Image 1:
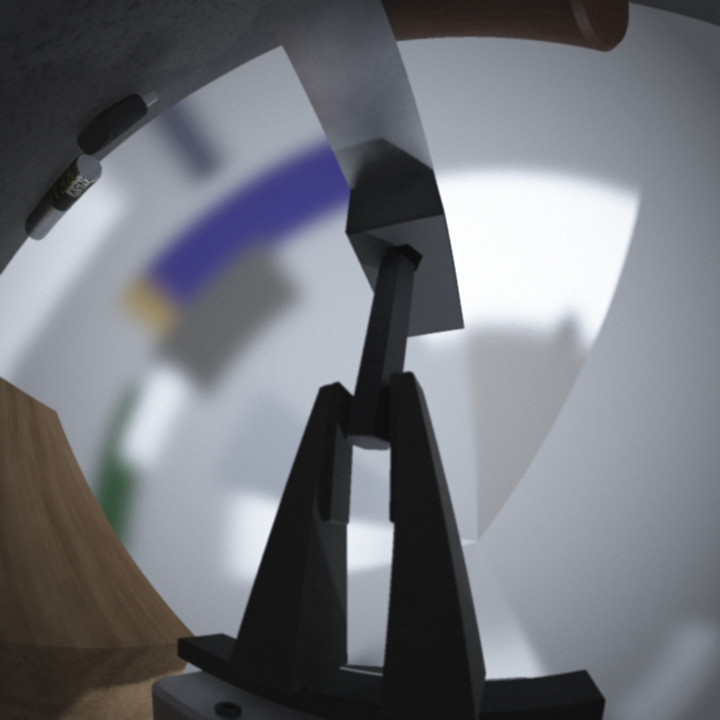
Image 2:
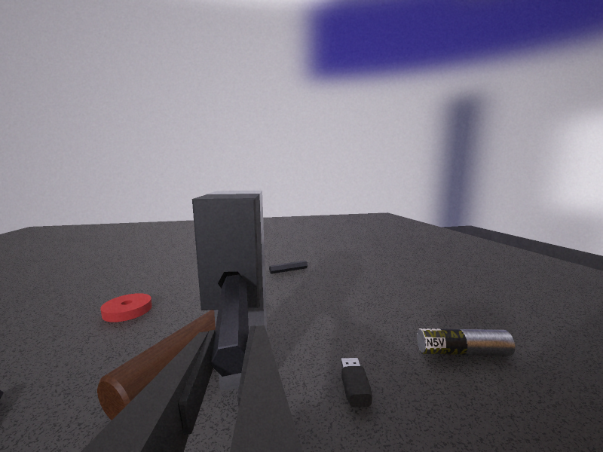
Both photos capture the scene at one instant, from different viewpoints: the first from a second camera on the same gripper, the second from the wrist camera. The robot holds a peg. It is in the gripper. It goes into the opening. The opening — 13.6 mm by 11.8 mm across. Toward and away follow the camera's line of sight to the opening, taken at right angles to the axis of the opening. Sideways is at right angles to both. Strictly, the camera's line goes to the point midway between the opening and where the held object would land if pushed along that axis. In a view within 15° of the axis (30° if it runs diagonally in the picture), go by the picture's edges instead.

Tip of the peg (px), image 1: [396, 266]
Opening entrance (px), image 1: [401, 260]
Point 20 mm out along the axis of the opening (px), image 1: [404, 308]
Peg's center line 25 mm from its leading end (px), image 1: [386, 332]
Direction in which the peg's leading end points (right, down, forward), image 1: [0.17, -0.85, 0.50]
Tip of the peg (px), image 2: [234, 284]
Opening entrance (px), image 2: [231, 282]
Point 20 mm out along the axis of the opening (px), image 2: [223, 301]
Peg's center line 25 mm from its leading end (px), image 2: [232, 310]
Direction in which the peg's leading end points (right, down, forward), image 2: [-0.21, -0.22, 0.95]
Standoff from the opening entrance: 3 mm
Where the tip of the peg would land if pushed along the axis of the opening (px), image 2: [235, 282]
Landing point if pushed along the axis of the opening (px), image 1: [396, 261]

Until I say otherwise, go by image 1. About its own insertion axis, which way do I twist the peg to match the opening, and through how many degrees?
Clockwise, through 4 degrees.

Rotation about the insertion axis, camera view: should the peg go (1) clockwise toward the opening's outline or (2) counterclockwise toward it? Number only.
1

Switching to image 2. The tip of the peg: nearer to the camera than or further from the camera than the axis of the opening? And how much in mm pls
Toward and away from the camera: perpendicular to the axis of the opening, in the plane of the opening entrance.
Nearer, 1 mm

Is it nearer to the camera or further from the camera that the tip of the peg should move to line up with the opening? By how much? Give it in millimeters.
Further, 1 mm
